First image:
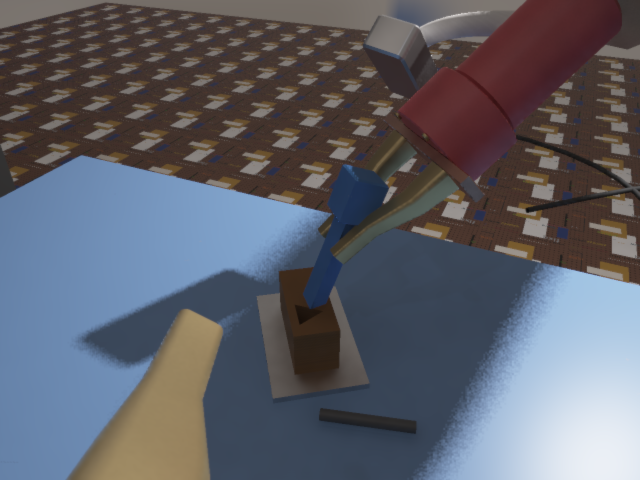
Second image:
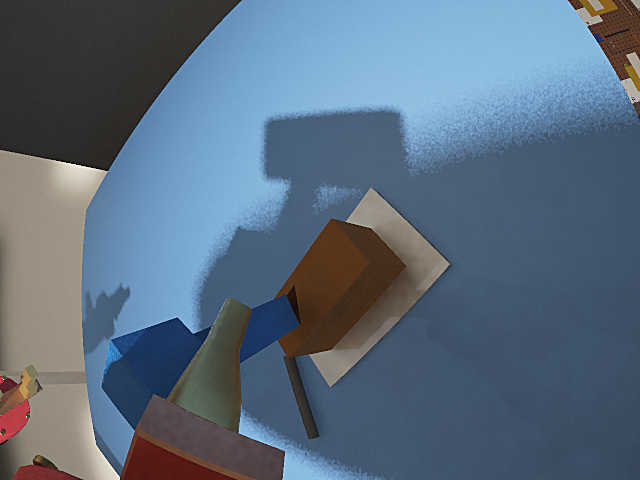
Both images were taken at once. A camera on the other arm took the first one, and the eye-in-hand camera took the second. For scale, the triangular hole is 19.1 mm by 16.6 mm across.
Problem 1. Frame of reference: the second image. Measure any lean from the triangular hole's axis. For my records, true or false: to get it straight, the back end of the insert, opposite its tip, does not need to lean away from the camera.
False
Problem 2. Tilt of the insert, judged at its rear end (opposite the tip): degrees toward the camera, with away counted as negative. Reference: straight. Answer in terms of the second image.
16°
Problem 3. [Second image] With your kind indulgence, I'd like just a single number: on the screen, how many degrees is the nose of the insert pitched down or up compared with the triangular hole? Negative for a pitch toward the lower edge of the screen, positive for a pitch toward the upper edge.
+14°
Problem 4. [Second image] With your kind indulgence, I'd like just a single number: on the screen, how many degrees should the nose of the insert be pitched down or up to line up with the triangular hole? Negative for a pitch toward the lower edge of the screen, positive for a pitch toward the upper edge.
-14°
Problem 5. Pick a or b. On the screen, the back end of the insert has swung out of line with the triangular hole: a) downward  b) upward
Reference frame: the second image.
a
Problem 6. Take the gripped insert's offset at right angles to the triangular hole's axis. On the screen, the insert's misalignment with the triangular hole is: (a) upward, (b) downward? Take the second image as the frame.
(b) downward
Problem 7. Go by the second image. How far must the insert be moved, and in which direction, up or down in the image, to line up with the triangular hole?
3 mm up
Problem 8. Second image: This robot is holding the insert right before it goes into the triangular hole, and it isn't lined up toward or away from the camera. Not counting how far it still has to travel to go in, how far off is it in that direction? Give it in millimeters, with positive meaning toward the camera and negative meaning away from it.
+4 mm
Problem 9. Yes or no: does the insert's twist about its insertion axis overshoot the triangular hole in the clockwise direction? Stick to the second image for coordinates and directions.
No
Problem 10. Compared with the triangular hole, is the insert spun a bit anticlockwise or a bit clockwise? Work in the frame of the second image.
anticlockwise
